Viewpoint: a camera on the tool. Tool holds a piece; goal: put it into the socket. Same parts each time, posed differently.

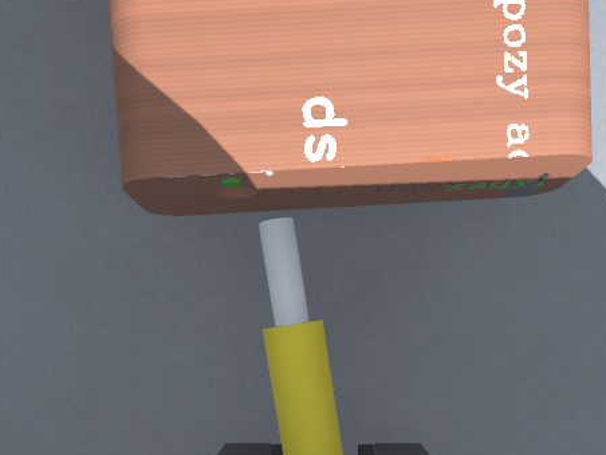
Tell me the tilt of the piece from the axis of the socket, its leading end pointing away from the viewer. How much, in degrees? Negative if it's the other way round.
-4.9
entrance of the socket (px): (236, 192)
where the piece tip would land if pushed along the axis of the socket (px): (274, 197)
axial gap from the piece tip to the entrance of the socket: 2 mm

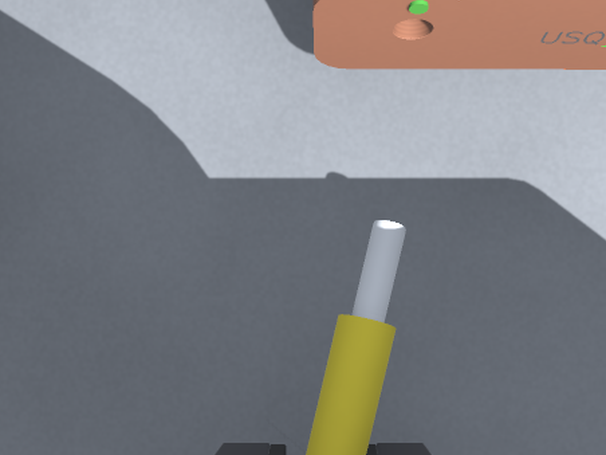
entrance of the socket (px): (412, 29)
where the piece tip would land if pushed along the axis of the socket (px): (391, 38)
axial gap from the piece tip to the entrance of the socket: 21 mm

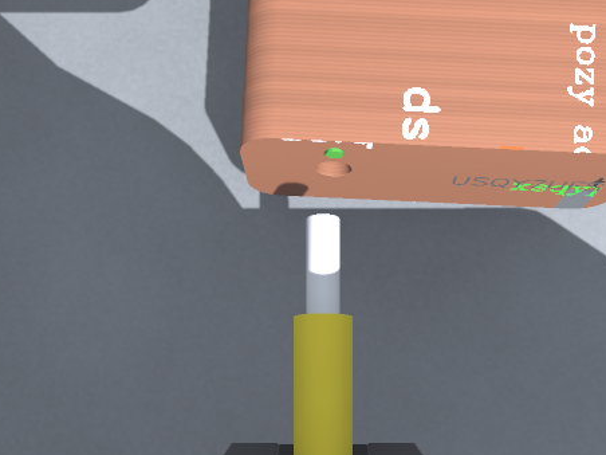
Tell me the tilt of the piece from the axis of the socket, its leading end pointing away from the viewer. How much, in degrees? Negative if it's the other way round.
-4.4
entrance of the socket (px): (333, 169)
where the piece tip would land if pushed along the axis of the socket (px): (326, 152)
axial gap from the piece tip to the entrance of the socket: 8 mm

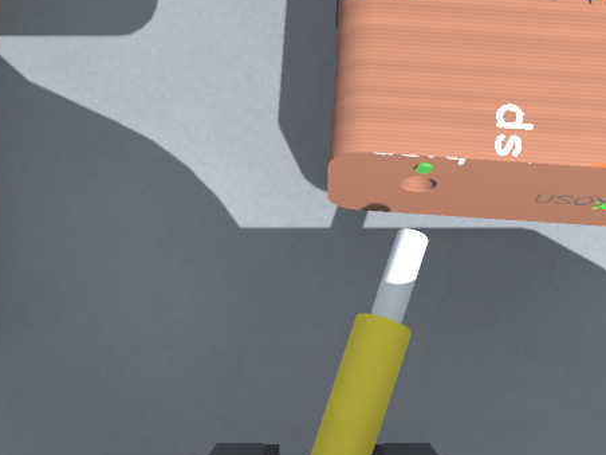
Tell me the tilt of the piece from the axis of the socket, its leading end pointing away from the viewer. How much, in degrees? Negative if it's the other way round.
+1.6
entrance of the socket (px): (418, 184)
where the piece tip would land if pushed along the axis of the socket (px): (416, 179)
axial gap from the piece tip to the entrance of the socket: 7 mm

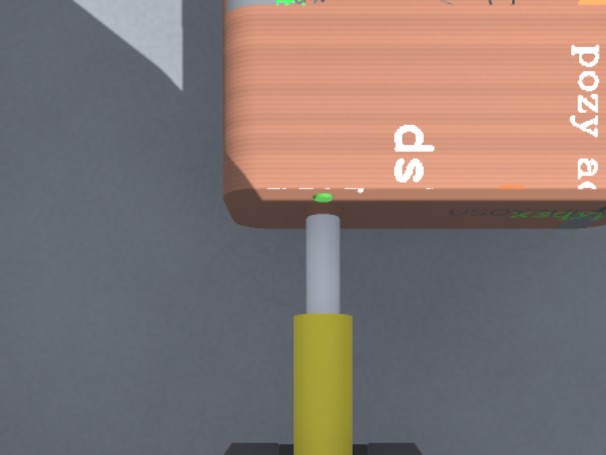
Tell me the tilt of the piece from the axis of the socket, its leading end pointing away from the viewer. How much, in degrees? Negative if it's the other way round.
0.0
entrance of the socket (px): (323, 208)
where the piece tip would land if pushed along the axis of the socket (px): (323, 208)
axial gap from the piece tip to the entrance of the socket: 1 mm

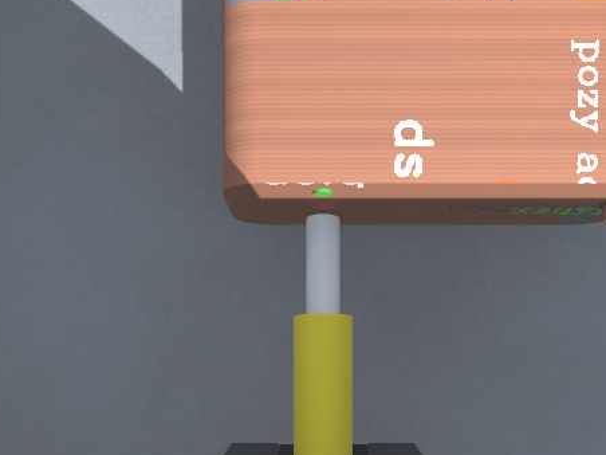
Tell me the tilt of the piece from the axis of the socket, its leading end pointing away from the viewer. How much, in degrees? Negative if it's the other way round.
0.0
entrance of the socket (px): (323, 203)
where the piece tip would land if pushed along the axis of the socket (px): (323, 203)
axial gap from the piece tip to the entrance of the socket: 2 mm

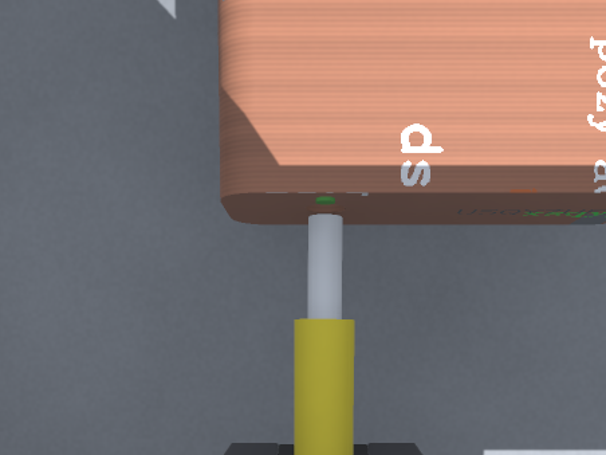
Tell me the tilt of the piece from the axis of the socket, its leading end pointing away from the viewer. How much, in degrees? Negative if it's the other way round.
-1.7
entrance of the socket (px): (325, 208)
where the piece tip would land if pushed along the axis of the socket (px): (325, 210)
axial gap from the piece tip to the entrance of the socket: 1 mm

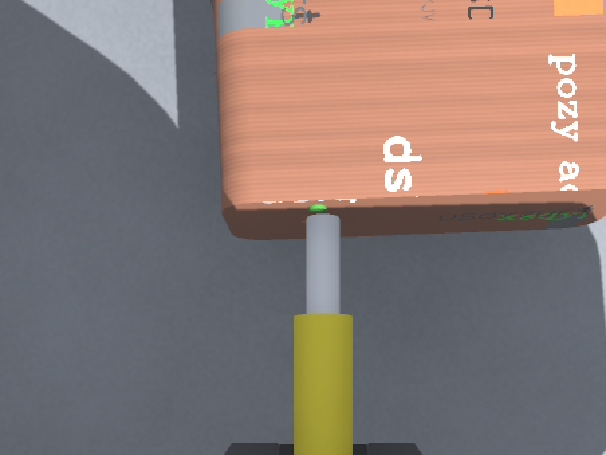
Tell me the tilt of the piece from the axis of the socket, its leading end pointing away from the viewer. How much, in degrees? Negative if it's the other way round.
-0.4
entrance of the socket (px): (317, 218)
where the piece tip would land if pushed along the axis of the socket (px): (322, 210)
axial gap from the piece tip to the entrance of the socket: 1 mm
